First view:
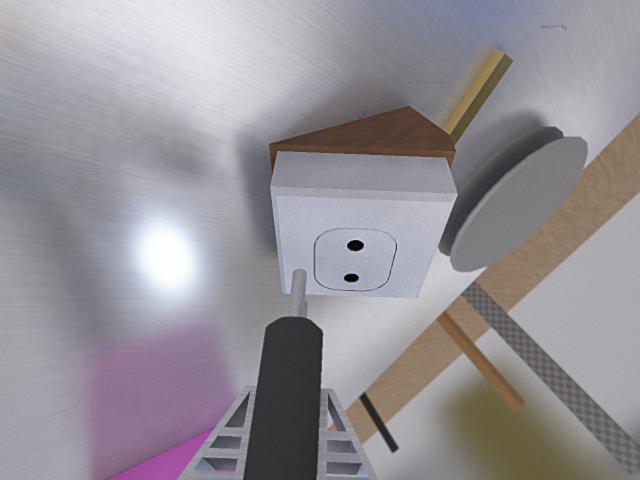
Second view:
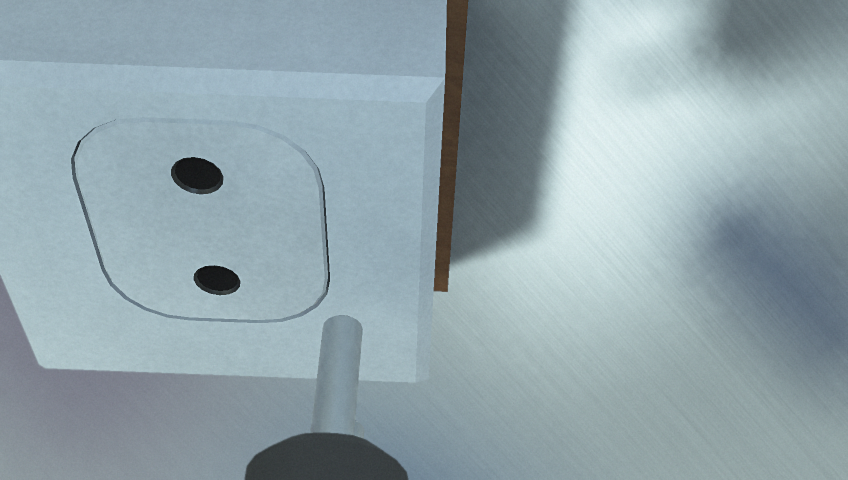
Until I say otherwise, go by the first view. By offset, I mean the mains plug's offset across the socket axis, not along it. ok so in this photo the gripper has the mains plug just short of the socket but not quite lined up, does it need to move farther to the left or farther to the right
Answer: farther to the right

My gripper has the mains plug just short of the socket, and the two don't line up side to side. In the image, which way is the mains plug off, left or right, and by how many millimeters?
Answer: Left, 17.9 mm

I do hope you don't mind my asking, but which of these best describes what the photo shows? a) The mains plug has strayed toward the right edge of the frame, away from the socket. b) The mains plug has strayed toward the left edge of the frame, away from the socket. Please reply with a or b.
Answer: b

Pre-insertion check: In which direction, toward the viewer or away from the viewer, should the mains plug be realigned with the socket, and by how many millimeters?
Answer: Away from the viewer, 6.5 mm

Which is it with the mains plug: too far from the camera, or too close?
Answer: Too close to the camera, 6.5 mm.

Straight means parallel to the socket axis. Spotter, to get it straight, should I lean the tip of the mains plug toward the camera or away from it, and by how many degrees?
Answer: Away from the camera, 3.7°
